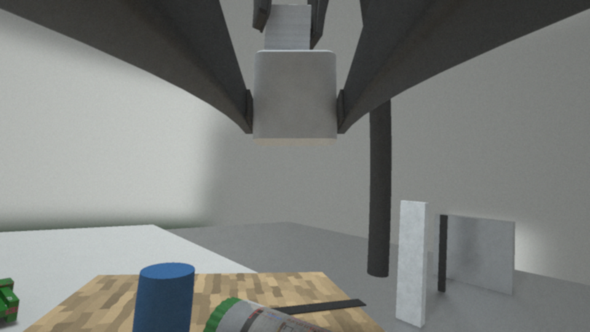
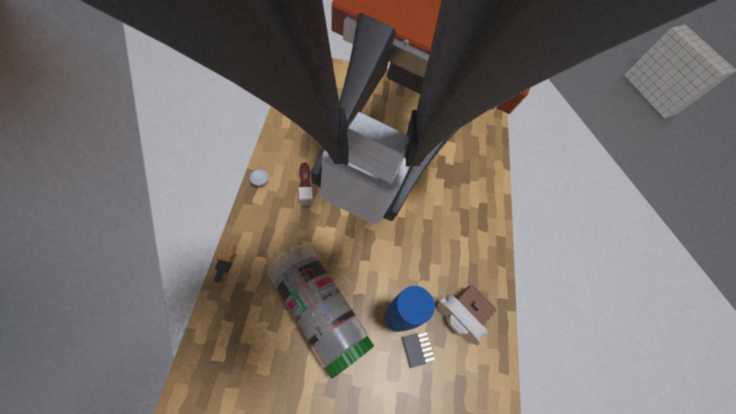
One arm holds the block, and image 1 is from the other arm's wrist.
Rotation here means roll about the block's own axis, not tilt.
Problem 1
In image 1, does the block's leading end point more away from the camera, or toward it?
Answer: toward
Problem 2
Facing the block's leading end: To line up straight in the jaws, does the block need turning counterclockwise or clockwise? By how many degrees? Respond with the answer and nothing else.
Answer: clockwise, 25°
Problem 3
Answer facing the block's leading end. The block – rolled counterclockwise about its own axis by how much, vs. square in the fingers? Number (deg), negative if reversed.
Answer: 25
